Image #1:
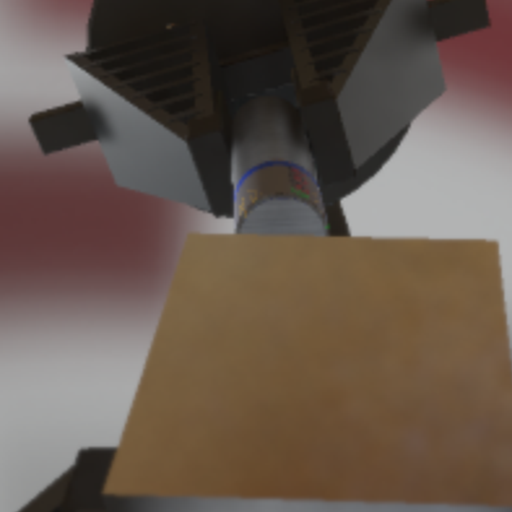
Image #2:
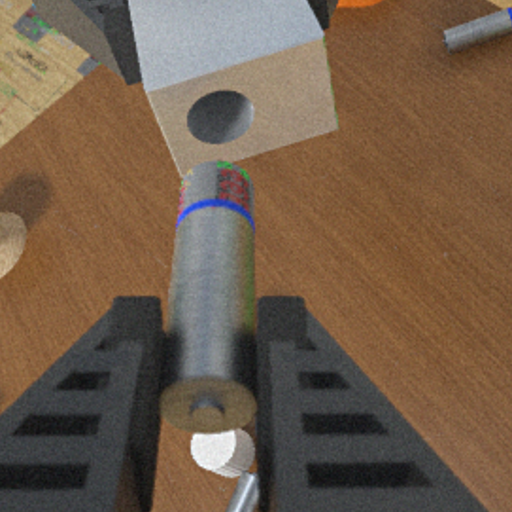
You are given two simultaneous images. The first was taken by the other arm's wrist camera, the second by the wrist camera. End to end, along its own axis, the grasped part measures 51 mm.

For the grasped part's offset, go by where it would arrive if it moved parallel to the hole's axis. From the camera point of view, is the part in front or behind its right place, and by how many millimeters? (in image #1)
Behind, 1.8 mm
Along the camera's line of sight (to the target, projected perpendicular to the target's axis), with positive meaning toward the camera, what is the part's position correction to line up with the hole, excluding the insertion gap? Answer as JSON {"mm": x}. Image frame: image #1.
{"mm": 1.8}
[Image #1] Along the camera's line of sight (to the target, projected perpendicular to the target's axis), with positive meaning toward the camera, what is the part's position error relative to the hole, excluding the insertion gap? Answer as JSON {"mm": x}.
{"mm": -1.8}
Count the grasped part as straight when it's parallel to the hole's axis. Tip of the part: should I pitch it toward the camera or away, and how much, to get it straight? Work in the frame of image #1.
Away, 11°
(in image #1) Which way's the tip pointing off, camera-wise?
Toward the camera.
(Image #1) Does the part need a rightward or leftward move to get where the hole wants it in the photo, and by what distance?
Rightward, 4.2 mm
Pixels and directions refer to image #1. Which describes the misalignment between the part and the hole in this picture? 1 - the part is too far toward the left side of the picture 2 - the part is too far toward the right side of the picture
1
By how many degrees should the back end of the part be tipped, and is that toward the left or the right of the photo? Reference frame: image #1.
8°, toward the right.
